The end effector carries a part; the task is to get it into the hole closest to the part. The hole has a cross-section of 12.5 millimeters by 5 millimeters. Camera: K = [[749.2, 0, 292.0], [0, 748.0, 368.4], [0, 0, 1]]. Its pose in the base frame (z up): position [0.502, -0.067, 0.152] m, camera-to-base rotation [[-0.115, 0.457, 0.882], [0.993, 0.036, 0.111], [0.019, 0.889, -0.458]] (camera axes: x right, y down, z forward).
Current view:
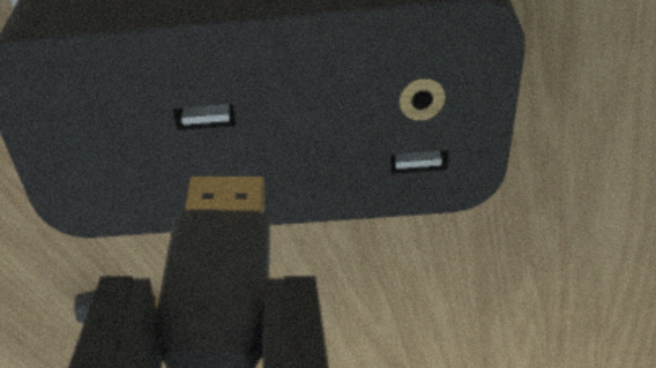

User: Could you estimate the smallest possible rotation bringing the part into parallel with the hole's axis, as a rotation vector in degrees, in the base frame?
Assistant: [0, 1, 0]
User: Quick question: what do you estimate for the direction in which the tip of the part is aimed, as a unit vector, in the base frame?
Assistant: [0.25, 0.05, -0.97]
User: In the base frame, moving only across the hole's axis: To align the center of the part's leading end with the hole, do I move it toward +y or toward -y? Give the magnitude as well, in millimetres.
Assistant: -y, 6.4 mm
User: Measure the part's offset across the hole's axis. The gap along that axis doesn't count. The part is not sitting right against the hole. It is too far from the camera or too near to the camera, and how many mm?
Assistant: Too near to the camera, by 9.2 mm.
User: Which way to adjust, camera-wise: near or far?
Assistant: Far.
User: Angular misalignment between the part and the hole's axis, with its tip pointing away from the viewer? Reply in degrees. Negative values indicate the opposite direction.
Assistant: 1
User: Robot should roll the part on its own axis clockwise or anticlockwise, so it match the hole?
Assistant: anticlockwise
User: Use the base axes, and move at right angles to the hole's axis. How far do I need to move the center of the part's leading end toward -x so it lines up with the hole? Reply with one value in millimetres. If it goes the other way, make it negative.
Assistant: -8.6
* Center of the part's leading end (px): (227, 187)
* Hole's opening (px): (204, 117)
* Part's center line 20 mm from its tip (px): (219, 265)
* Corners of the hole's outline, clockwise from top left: (171, 108), (233, 103), (236, 126), (176, 130)
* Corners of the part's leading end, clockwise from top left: (190, 175), (263, 175), (264, 198), (192, 198)
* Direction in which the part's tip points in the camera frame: [0.01, -0.74, 0.67]
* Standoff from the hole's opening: 35.1 mm
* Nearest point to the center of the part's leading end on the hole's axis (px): (188, 225)
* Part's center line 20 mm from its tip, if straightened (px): (219, 268)
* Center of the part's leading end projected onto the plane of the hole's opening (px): (238, 80)
